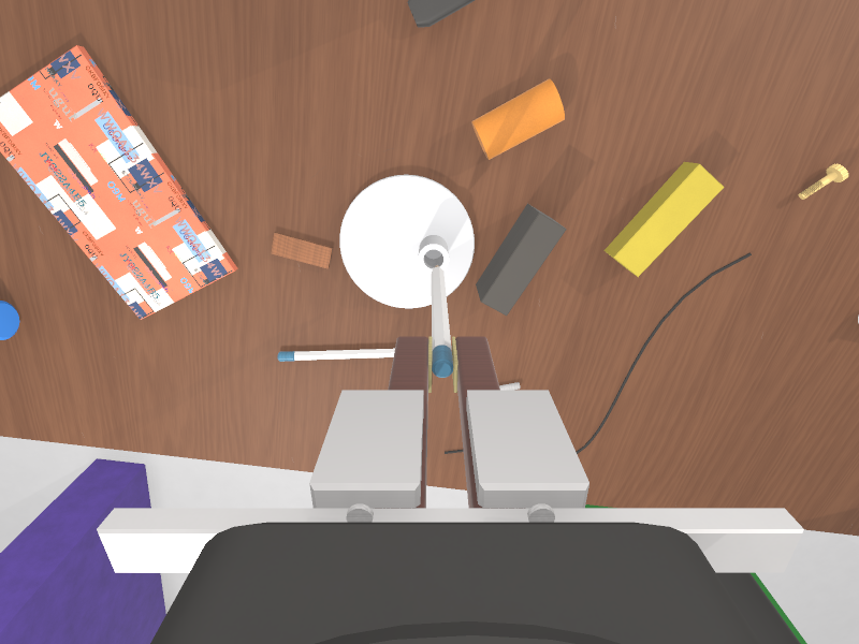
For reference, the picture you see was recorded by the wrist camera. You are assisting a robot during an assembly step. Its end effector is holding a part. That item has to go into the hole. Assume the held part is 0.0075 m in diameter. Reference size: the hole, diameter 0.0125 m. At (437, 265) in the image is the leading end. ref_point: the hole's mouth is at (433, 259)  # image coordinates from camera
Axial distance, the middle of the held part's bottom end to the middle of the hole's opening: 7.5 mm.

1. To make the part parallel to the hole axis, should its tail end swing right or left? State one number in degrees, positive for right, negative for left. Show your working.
Leading end at (437, 265)
50 mm back along its center line: (438, 293)
If it were straight, that would be at (438, 293)
The difference has a component of 0.4 px right
At about 1.97 px/mm, that's 0.4 / 1.97 = 0.2 mm
Its tail end leans asin(0.2 / 50) = 0° that way
Answer: 0

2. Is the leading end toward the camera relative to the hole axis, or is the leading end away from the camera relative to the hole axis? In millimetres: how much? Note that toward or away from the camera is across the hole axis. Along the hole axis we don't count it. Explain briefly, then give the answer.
Leading end at (437, 265), hole at (433, 259)
Gap along the axis ≈ 7.5 mm
Pushed straight in, it lands at (436, 261)
Its miss has a component of 2.6 px away from the camera
Scale that way ≈ 1.55 px/mm
Offset = 2.6 / 1.55 = 1.7 mm
Answer: 1.7 mm away

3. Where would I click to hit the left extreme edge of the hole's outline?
(423, 259)

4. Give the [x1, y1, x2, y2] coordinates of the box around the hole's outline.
[423, 249, 443, 268]

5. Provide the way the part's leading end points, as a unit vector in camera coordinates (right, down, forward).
[-0.01, -0.40, 0.91]

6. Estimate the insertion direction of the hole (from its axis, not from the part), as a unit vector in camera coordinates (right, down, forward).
[0.00, -0.40, 0.91]
